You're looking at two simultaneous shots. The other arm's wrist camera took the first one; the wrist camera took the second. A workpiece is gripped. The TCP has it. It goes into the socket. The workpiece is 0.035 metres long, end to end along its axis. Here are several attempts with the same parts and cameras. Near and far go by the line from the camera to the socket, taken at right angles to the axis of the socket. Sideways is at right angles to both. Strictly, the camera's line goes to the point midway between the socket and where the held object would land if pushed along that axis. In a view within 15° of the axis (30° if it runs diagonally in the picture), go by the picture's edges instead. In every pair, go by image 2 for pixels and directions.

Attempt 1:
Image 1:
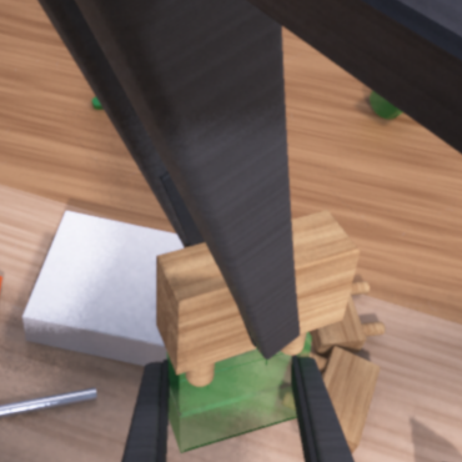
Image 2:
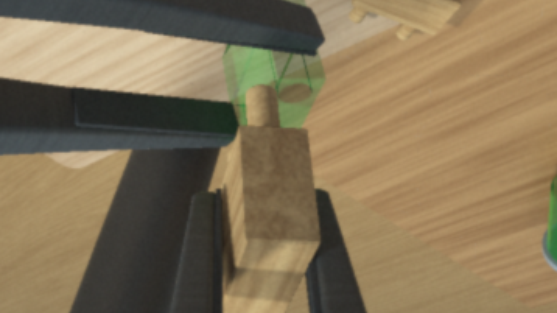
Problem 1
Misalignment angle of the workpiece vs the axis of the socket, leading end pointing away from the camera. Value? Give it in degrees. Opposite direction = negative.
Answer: 2
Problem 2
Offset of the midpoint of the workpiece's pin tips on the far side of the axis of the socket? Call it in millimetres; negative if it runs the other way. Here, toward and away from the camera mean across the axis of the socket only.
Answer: -3.6
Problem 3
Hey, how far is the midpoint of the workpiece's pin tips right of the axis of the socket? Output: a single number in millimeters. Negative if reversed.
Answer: -6.2
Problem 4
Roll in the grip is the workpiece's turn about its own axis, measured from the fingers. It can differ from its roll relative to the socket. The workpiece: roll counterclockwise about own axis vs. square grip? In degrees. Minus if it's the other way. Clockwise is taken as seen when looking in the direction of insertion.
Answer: -10
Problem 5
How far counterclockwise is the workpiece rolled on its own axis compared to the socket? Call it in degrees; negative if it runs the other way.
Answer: 4
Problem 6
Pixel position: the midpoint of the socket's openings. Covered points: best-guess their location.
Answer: (280, 123)

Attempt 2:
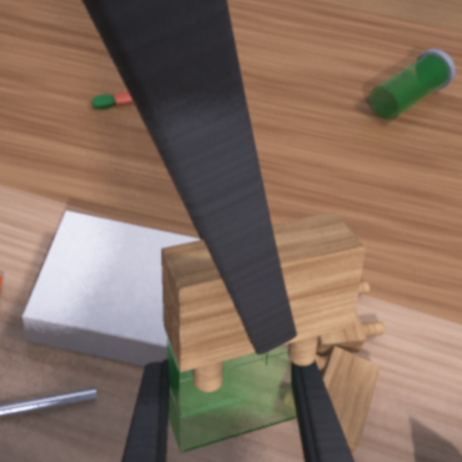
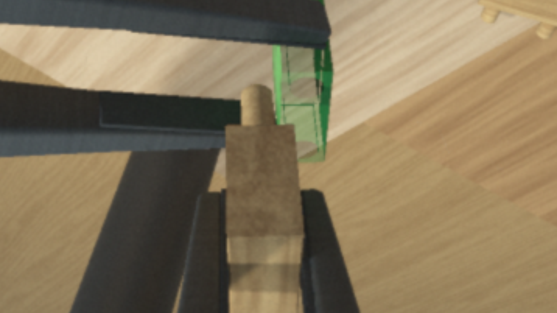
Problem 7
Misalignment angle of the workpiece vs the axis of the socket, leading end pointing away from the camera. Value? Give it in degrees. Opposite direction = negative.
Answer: 0
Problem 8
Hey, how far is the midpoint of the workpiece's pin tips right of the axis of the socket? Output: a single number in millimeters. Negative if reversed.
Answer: -10.2
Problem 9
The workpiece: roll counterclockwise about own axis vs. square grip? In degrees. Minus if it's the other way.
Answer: 0
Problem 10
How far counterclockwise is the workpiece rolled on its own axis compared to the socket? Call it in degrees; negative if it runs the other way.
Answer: 0
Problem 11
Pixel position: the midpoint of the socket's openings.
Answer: (304, 120)

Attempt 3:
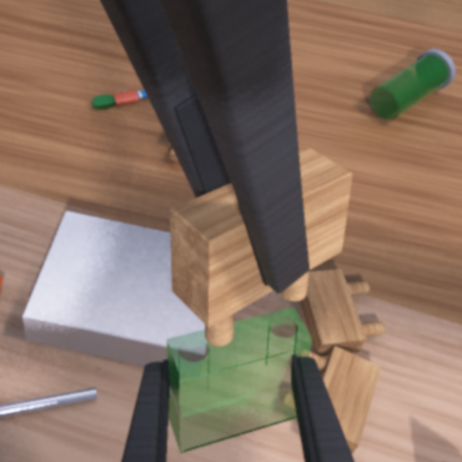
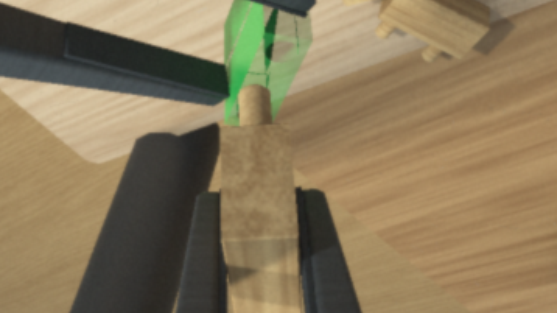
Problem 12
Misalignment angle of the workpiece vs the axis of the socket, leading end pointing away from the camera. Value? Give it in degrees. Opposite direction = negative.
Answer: 0
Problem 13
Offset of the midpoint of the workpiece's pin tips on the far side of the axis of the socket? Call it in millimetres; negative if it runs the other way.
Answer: 3.1
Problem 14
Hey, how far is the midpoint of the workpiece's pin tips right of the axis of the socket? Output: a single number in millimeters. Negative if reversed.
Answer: -2.4
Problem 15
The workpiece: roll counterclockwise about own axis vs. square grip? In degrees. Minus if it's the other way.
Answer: 3
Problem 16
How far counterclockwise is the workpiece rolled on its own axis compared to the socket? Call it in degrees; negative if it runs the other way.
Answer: 19
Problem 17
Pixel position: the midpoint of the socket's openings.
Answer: (266, 84)

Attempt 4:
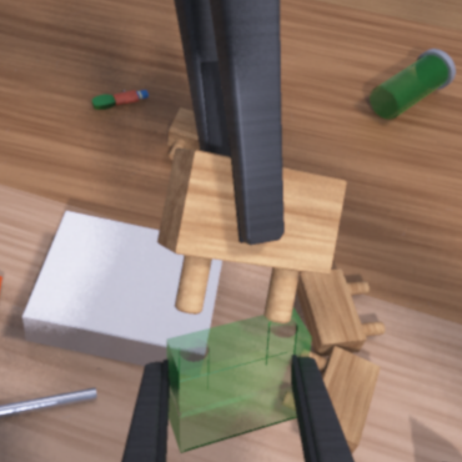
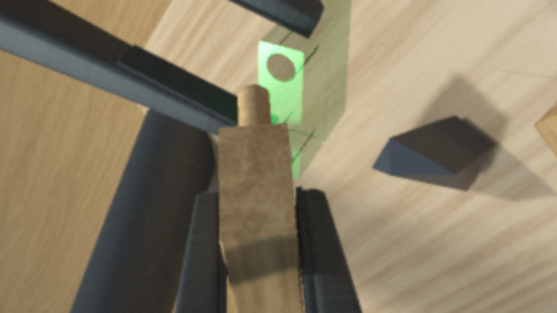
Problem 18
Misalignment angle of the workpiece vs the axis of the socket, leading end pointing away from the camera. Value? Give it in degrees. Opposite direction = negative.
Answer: -5
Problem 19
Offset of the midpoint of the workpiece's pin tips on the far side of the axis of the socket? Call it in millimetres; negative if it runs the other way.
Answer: -1.4
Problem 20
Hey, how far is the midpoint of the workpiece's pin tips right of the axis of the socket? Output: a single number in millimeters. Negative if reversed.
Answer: -2.0
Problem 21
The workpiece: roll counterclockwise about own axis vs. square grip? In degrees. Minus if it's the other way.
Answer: 4
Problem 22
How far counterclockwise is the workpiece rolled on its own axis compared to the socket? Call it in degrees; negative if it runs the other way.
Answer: 1
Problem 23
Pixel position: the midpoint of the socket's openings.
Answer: (279, 111)

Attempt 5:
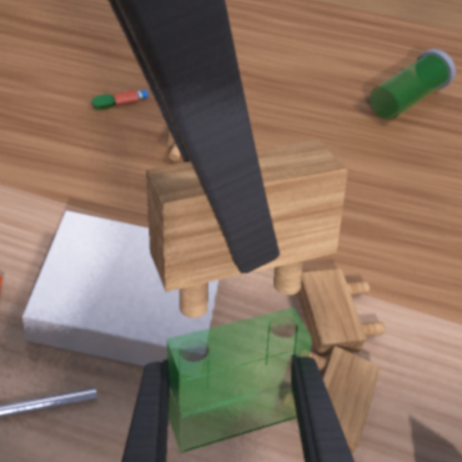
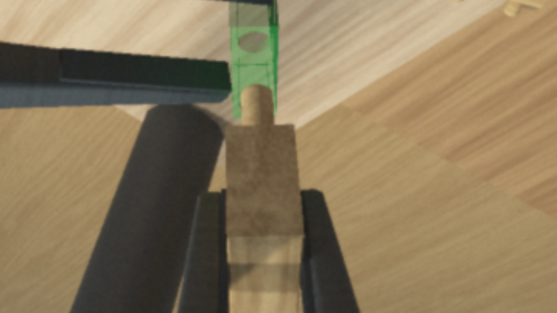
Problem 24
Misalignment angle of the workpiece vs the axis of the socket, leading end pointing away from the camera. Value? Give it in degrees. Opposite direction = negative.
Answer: 0
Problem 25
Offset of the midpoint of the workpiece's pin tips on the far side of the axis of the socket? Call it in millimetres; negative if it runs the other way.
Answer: 0.0
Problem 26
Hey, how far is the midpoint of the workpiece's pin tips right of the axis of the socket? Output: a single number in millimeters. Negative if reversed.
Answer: 0.0
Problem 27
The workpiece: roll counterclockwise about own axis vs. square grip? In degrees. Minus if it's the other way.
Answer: 0
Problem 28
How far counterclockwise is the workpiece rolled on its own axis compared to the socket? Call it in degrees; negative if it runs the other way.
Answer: 0
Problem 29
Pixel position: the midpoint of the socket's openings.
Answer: (254, 74)
